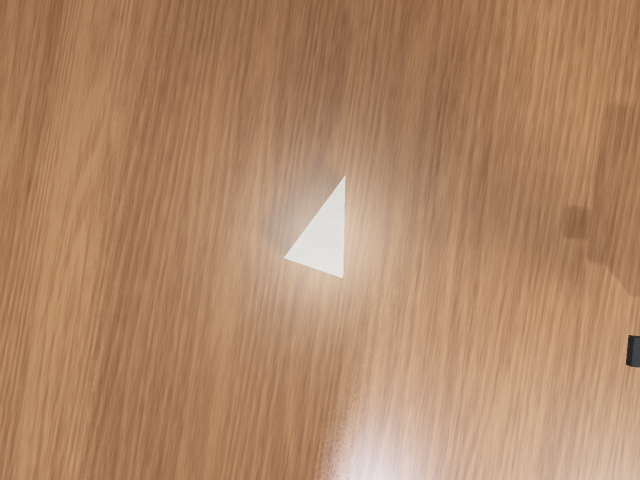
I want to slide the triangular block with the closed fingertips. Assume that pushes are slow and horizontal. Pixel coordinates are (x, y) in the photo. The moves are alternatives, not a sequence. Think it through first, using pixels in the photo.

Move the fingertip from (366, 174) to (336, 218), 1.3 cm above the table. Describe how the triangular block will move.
Center of mass: (323, 237)
The line of the push goes through the center of mass.
The fingertip meets that side 57° from head-on, so it slides along it, and the force ends up right of the center of mass.
That turns it counterclockwise.
Answer: It slides, and turns counterclockwise by about 30° (seen from above).

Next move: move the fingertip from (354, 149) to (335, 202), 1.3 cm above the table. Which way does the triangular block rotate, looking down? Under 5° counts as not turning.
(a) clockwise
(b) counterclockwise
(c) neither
Center of mass: (323, 237)
The line of the push goes through the center of mass.
That leaves almost no lever to turn it.
Answer: c

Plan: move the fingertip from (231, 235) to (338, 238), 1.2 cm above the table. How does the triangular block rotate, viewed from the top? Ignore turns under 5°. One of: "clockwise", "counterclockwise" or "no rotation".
Center of mass: (323, 237)
The line of the push goes through the center of mass.
The fingertip meets that side 35° from head-on, so it slides along it, and the force ends up right of the center of mass.
That turns it counterclockwise.
Answer: counterclockwise

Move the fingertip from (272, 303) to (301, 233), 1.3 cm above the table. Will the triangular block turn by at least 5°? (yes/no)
Center of mass: (323, 237)
Looking along the push, its line passes 1.4 cm left of the center of mass.
Pushing on the left turns it clockwise.
Answer: yes

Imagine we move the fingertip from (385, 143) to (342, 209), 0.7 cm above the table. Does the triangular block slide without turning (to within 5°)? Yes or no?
Center of mass: (323, 237)
Looking along the push, its line passes 0.1 cm left of the center of mass.
The fingertip meets that side 59° from head-on, so it slides along it, and the force ends up right of the center of mass.
That turns it counterclockwise.
Answer: No
